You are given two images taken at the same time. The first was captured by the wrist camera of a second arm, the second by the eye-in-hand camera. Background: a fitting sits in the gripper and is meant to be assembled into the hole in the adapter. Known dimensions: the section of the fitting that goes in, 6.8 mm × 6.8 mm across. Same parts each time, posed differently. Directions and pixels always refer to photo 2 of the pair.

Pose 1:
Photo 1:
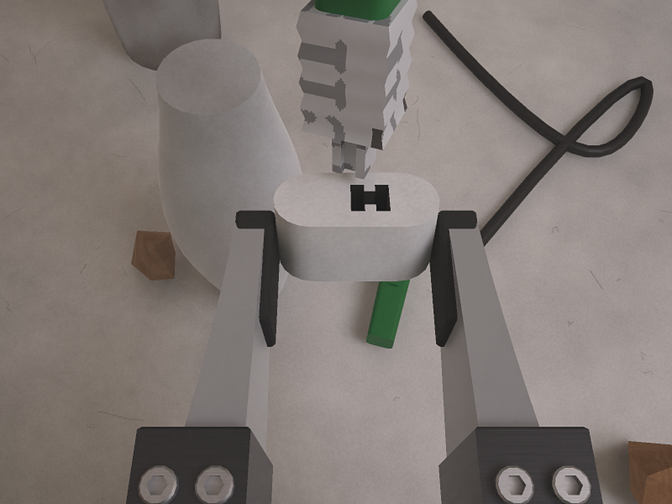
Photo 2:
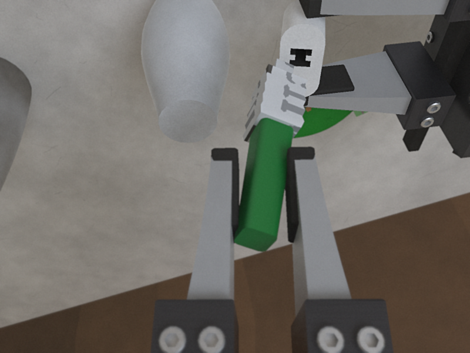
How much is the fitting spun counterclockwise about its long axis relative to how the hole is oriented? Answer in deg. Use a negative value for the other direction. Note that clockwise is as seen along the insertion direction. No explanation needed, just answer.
-21.8
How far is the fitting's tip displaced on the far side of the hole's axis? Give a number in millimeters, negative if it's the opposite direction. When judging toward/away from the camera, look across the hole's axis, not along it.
3.1
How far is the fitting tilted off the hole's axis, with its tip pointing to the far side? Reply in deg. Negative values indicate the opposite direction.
0.1
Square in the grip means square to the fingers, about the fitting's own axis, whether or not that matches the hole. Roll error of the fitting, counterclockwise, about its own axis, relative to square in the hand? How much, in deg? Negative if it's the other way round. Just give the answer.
-21.8
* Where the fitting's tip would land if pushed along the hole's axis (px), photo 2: [282, 63]
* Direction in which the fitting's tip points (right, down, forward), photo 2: [0.16, -0.78, 0.60]

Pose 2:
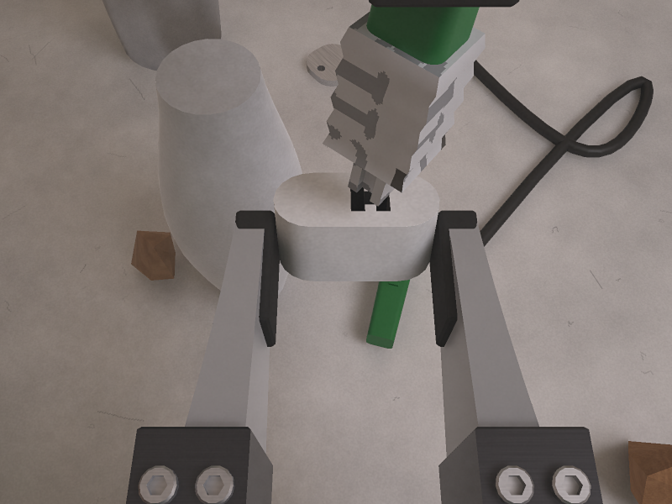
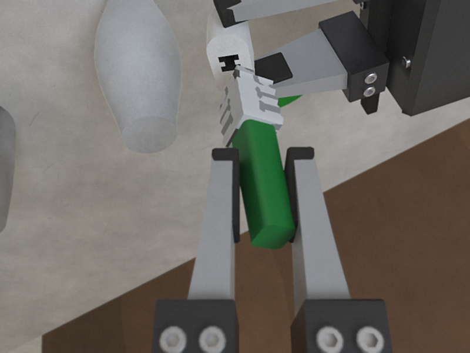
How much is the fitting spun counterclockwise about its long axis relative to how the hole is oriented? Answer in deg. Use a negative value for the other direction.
-35.1
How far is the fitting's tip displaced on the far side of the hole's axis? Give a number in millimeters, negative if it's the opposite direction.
-0.8
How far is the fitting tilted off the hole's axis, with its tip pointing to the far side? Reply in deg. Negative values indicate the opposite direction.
9.3
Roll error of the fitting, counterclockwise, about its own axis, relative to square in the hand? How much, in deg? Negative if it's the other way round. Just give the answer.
-25.8
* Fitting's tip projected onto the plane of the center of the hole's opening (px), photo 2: [241, 61]
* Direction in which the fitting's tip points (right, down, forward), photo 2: [-0.11, -0.75, 0.65]
